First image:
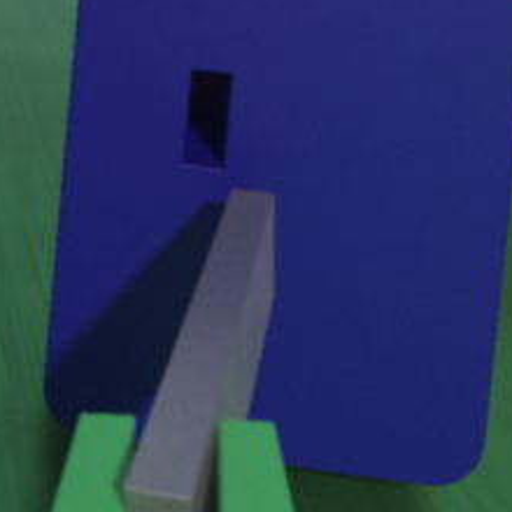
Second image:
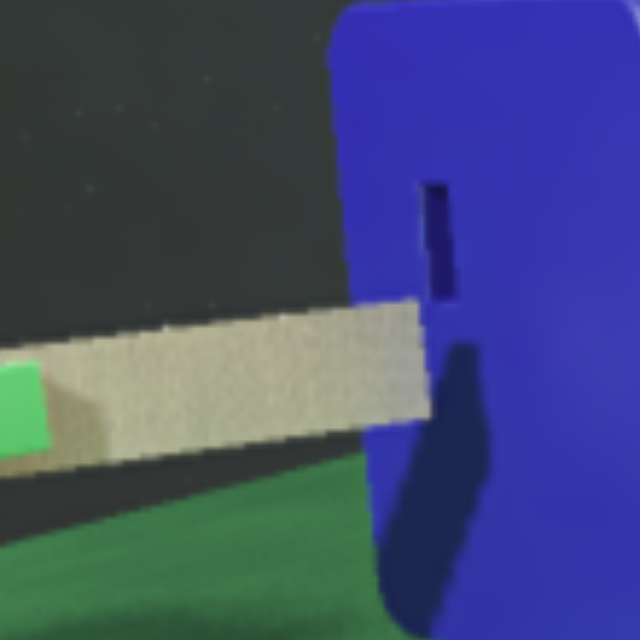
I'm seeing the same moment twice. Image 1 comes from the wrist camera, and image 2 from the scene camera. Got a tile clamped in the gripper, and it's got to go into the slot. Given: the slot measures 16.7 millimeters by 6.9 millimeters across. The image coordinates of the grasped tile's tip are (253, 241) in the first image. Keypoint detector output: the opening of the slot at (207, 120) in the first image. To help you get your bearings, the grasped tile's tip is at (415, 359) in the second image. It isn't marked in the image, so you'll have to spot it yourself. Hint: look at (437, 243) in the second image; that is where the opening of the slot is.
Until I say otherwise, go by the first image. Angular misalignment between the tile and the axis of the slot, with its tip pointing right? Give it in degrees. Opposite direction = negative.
10
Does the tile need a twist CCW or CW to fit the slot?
It needs a 5° twist CW.
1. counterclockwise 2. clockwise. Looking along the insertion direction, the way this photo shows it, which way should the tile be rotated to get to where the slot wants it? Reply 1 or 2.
2
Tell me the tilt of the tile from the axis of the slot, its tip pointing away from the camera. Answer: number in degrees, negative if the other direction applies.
2
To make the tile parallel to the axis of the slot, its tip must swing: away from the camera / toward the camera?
toward
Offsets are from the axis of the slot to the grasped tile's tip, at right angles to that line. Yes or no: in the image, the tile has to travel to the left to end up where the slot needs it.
Yes
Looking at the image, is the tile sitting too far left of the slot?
No
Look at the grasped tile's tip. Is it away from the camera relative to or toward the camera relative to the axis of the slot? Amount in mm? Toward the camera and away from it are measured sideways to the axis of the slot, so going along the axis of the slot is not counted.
away, 16 mm
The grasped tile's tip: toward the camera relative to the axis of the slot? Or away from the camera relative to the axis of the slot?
away
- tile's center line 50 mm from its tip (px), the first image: (200, 428)
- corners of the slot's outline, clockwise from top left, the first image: (191, 70), (232, 74), (222, 170), (182, 165)
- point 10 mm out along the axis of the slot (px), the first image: (207, 142)
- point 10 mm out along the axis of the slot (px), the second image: (379, 251)
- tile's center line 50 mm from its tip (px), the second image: (71, 404)
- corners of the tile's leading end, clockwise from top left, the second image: (398, 301), (418, 299), (432, 417), (413, 418)
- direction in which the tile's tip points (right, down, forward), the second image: [0.87, -0.12, 0.48]
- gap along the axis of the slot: 11 mm
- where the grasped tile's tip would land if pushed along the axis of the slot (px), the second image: (482, 348)
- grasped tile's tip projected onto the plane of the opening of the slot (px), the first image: (250, 209)
